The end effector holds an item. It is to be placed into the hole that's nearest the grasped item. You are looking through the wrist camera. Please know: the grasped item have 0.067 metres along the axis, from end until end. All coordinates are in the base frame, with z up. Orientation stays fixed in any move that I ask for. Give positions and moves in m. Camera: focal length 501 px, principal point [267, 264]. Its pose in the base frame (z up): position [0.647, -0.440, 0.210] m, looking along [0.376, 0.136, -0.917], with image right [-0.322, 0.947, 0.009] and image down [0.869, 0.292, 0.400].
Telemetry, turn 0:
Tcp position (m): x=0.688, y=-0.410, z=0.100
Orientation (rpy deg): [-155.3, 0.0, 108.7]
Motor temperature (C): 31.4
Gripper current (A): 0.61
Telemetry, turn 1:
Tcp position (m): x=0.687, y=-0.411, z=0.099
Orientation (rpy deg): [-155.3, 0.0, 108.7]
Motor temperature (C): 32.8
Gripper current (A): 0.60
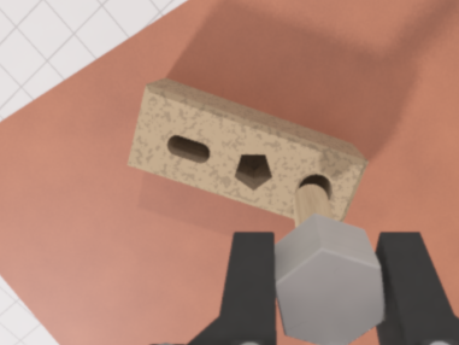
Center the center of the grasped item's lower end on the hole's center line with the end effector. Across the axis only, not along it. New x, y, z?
x=0.686, y=-0.408, z=0.099

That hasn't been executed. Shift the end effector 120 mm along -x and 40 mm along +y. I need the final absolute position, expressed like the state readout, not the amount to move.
x=0.567, y=-0.371, z=0.099

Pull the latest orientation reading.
[-155.3, 0.0, 108.7]
